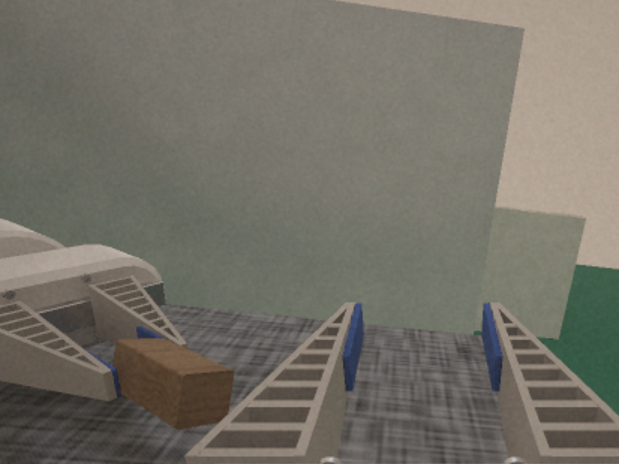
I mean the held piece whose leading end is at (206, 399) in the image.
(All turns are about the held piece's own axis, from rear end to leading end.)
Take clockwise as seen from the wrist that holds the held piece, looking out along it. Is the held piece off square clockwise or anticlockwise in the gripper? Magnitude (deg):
17.5° anticlockwise

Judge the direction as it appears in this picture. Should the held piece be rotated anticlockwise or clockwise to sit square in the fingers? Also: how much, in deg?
17.5° anticlockwise

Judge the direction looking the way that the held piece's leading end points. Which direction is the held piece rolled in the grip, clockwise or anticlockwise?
anticlockwise
